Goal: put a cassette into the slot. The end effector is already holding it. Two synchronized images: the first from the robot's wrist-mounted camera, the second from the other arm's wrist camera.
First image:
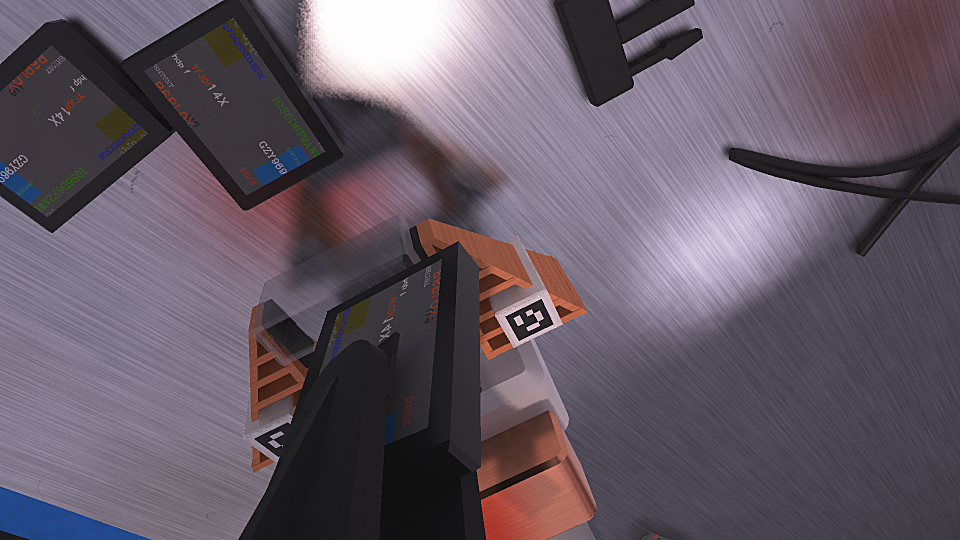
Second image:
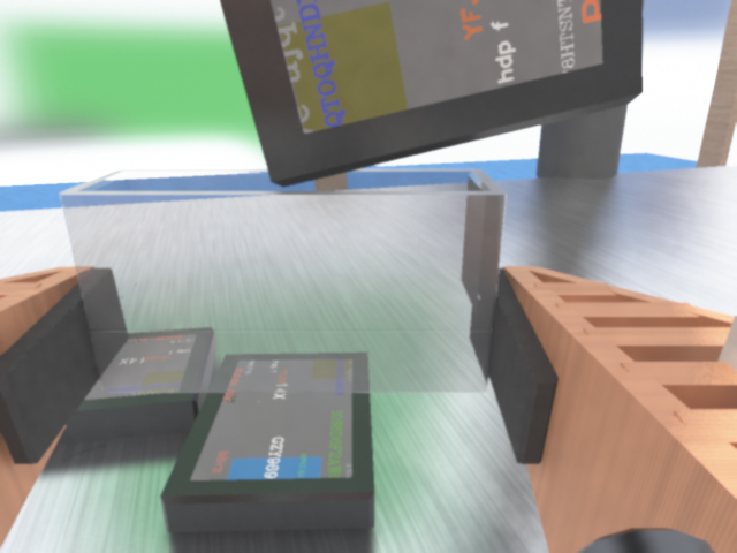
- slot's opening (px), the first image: (341, 312)
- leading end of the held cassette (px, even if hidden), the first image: (401, 286)
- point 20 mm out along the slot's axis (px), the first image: (339, 361)
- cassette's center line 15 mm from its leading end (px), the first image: (394, 327)
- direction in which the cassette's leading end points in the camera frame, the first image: [-0.01, -0.61, 0.79]
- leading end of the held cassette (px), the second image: (450, 141)
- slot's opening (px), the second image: (291, 180)
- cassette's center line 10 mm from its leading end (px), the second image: (436, 48)
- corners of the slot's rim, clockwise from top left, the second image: (83, 190), (126, 171), (468, 171), (486, 190)
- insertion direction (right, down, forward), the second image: [0.00, 0.93, 0.36]
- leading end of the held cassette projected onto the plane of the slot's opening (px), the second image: (448, 178)
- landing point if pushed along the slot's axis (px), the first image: (400, 278)
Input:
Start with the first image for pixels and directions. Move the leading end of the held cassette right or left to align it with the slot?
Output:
left
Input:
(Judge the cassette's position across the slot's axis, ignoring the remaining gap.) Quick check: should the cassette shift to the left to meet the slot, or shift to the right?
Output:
It should shift to the left.
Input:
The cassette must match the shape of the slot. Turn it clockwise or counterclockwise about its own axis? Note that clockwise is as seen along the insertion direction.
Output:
clockwise
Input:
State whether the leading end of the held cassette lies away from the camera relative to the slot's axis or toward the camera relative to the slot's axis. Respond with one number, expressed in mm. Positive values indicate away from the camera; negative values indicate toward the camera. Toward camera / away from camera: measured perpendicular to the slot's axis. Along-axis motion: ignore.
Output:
-10
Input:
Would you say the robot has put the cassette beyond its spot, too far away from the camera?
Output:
No
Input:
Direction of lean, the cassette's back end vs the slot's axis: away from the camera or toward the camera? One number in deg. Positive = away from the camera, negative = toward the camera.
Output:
7
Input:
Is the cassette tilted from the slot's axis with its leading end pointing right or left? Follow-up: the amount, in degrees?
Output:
right, 10°
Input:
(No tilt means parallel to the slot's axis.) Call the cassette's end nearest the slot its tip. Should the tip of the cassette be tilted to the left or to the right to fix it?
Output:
The tip should be tilted to the left.
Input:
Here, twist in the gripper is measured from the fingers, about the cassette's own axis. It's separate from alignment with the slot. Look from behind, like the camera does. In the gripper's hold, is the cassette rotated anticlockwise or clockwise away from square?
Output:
It's rotated clockwise by 13 degrees.
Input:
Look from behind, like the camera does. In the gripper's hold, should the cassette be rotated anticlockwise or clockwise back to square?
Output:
It should be rotated anticlockwise by 13 degrees.
